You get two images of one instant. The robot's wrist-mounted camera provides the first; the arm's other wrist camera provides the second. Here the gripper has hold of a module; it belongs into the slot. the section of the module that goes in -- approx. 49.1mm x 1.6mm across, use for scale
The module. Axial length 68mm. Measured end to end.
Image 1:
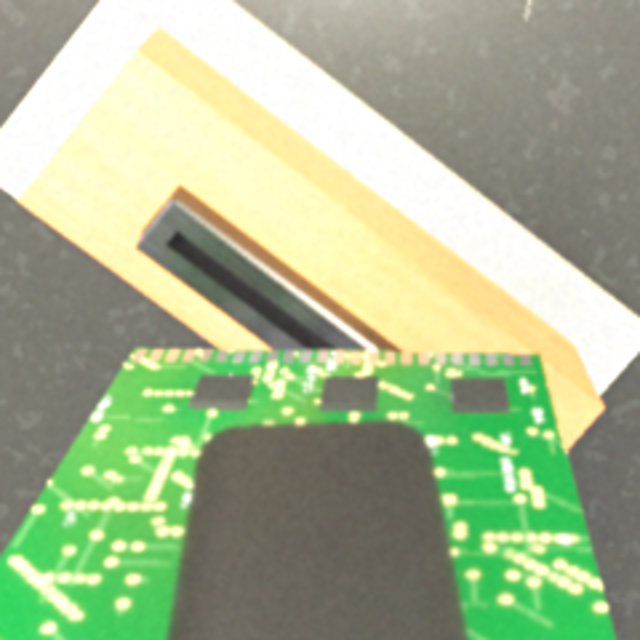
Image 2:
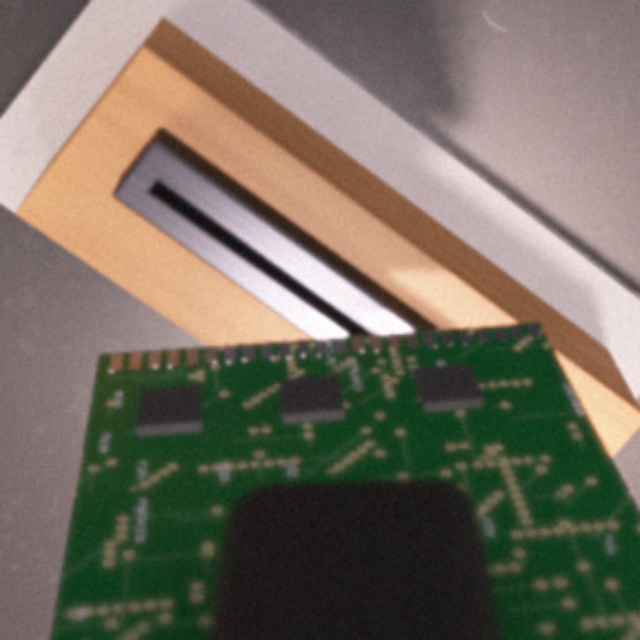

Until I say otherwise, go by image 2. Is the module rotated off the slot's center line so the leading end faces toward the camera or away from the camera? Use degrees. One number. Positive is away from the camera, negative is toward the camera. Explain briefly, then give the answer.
If it were straight, the module would be seen about 25° from end-on
It's seen about 29° from end-on
Its rear end leans 29 - 25 = 4° away from the camera, so its leading end points toward the camera
Answer: -4

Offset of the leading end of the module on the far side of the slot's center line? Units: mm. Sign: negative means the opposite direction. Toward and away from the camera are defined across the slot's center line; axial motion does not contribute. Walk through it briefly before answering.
Image 2: leading end at (324, 343), slot at (330, 309)
Image 1: leading end at (336, 356), slot at (330, 355)
Let g be the gap along the axis, d the offset away from image 2's camera, and s the offset to the right in image 2
s ≈ -0.8 mm
In image 2 it looks 3.6 mm out along the axis: 0.4 g + 0.91 d + 0.01 s = 3.6
In image 1 it looks 0.1 mm out along the axis: 0.43 g - 0.9 d + 0.05 s = 0.1
Solving: g = 4.5 mm, d = 2.0 mm
Answer: 2.0

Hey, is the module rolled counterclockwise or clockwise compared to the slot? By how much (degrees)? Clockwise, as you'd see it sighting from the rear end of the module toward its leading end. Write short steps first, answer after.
Across its leading end, its midline runs from (104, 359) to (533, 327)
Matched to the slot, that would run from (147, 226) to (485, 448)
So it's rolled about 39° counterclockwise
Answer: 39° counterclockwise

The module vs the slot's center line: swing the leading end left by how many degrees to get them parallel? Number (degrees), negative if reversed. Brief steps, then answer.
Leading end at (324, 343)
20 mm back along its center line: (343, 444)
If it were straight, that would be at (328, 434)
The difference has a component of 13.9 px right
At about 10.42 px/mm, that's 13.9 / 10.42 = 1.3 mm
Its rear end leans asin(1.3 / 20) = 4° that way, so its leading end points left
Answer: -4
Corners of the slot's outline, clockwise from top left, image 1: (177, 229), (490, 462), (477, 476), (164, 244)
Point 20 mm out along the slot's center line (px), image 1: (329, 437)
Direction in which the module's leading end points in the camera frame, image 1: [0.04, -0.11, 0.99]
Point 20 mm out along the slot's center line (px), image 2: (334, 393)
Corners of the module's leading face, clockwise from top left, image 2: (104, 352), (534, 321), (533, 333), (105, 366)
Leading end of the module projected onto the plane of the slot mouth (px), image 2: (324, 326)
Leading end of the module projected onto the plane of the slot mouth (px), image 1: (336, 340)

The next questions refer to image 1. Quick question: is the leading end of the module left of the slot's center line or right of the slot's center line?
Right

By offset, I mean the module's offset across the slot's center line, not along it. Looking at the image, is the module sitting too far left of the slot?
No
